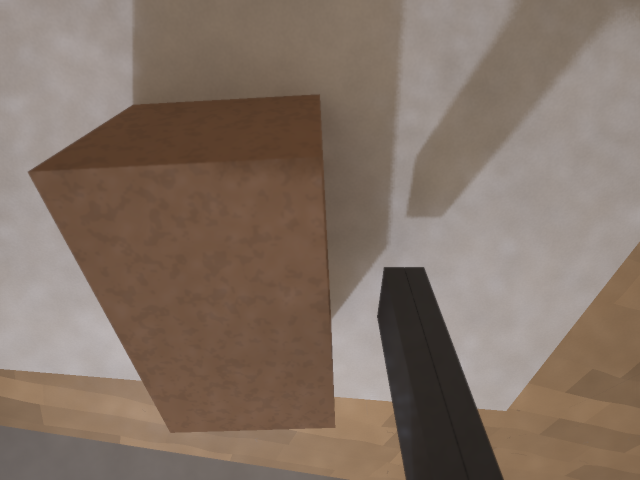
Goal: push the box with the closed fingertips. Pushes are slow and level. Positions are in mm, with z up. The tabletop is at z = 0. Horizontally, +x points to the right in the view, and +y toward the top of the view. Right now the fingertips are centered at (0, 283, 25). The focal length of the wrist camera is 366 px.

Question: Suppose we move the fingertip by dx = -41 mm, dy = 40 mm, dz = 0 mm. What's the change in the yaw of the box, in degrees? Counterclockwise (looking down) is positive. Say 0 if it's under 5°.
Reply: 24

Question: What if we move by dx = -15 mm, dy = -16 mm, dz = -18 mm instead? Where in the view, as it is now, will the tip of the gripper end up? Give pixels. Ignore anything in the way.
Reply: (344, 291)

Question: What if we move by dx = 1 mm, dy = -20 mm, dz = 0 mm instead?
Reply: (393, 334)

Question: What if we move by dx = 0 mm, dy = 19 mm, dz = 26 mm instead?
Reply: (429, 308)

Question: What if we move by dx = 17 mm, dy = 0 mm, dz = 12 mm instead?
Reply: (463, 319)
